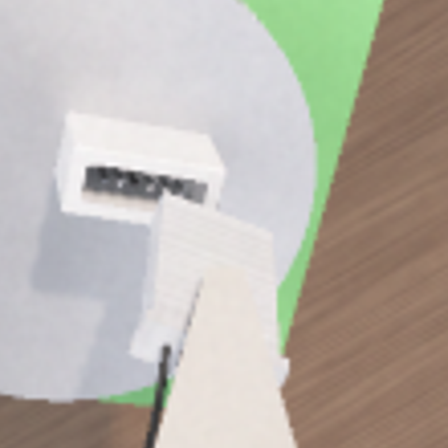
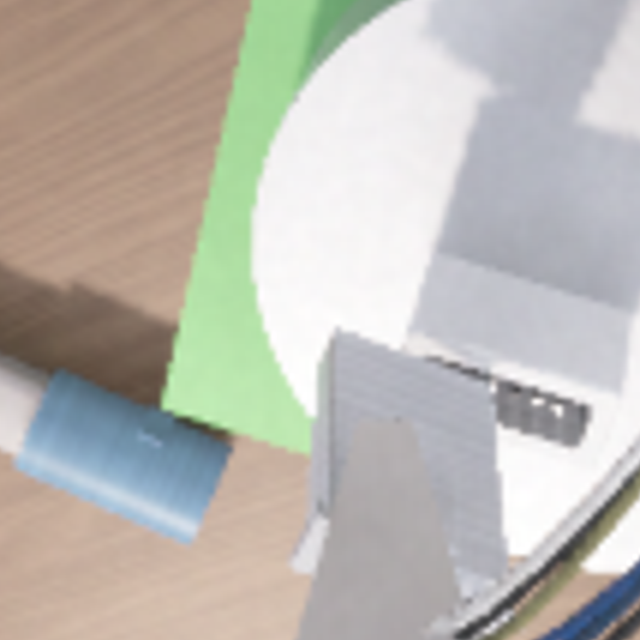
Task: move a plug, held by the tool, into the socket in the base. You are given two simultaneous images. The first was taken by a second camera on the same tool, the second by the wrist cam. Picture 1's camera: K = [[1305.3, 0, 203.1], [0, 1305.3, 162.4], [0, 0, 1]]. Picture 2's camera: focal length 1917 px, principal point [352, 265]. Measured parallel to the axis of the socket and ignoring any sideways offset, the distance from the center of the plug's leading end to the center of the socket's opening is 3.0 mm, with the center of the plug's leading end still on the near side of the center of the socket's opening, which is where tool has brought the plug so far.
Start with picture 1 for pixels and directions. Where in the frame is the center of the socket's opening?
[144, 191]

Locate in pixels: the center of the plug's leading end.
[212, 225]

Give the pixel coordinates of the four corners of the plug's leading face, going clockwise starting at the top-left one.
[164, 190], [273, 232], [259, 260], [150, 218]

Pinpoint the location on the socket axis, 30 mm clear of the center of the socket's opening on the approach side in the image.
[179, 302]

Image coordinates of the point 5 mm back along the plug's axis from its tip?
[211, 246]

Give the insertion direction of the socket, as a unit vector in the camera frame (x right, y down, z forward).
[-0.17, -0.37, 0.91]

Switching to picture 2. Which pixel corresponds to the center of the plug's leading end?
[405, 374]

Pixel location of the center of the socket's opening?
[501, 402]

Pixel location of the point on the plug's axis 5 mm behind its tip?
[405, 405]

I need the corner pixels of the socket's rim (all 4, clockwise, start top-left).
[423, 352], [596, 406], [579, 451], [409, 397]

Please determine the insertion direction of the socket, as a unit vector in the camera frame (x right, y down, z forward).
[0.20, -0.54, 0.82]

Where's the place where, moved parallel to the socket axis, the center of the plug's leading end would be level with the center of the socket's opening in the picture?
[411, 354]

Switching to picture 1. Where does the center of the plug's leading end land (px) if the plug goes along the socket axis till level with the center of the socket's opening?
[208, 215]

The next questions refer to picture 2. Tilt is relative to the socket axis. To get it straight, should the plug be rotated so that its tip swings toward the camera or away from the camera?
Toward the camera

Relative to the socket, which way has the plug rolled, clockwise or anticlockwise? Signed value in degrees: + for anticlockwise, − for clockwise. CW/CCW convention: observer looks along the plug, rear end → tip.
-9.4

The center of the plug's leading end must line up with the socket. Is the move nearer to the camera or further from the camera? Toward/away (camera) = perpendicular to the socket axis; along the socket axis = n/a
further

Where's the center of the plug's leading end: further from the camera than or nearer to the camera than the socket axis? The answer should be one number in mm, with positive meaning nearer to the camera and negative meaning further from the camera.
2.4

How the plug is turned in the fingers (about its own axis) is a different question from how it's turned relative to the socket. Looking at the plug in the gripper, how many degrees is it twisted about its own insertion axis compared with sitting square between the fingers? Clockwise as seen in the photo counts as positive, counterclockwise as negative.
23.6°

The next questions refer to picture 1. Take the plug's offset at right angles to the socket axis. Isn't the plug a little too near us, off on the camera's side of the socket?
No

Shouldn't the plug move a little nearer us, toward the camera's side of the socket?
Yes
